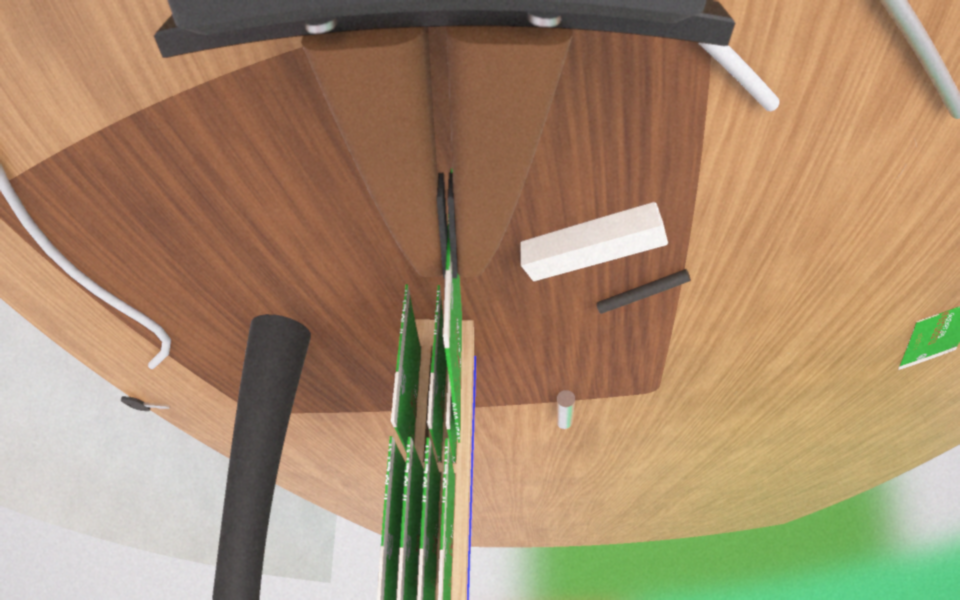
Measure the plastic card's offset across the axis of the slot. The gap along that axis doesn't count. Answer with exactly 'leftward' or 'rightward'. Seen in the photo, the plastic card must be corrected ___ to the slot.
leftward
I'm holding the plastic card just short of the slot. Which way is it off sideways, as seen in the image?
Right.
